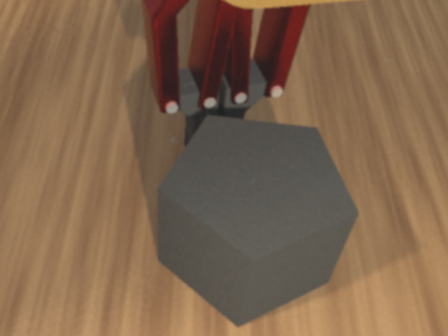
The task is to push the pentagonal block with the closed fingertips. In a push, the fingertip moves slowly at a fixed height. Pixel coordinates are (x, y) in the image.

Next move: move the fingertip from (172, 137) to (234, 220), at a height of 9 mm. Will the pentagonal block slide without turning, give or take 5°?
Yes.
